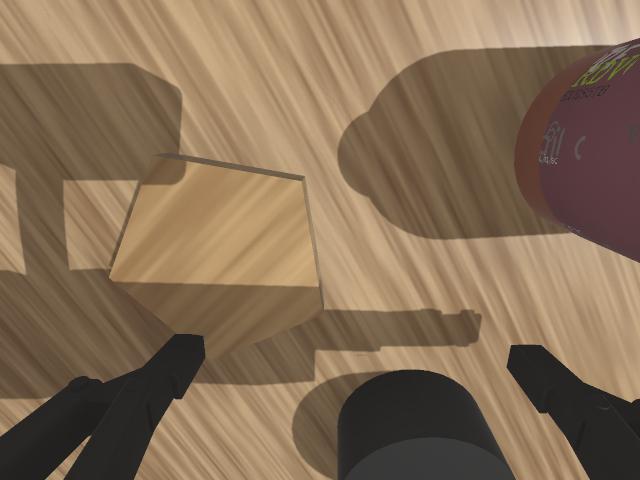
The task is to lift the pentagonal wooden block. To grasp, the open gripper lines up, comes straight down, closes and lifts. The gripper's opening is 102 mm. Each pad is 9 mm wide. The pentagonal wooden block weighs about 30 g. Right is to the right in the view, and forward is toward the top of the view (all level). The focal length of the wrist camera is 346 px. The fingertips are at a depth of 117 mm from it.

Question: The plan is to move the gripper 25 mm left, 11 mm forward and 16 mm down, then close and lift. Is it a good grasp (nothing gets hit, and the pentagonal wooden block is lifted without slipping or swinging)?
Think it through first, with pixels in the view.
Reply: Open fingertips: (153, 294) and (424, 301)
Their height above the table: 5 mm
Way in: a finger hits the pentagonal wooden block at (140, 294).
Answer: No.
